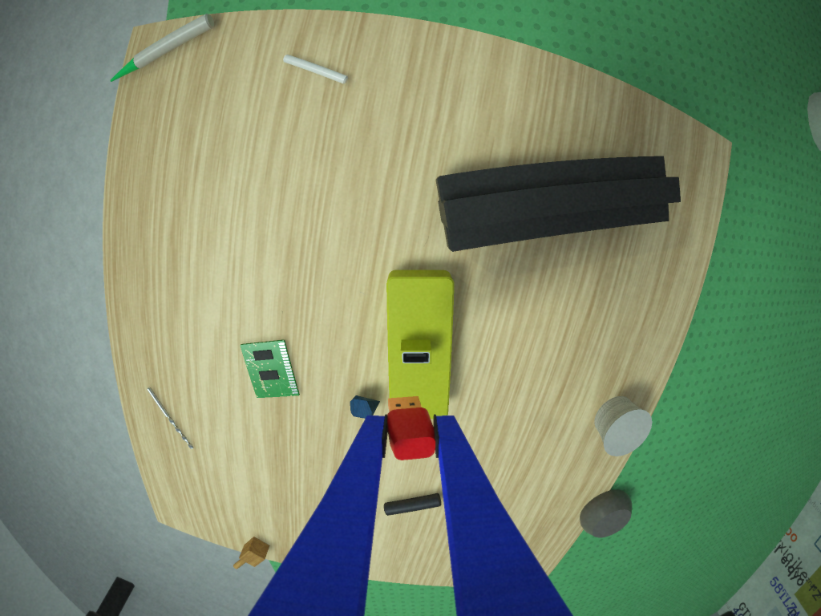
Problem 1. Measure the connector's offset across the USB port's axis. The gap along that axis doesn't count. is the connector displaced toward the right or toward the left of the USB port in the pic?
toward the left
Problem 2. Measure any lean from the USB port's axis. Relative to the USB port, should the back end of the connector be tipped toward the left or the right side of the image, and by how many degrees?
Toward the left side, 8 degrees
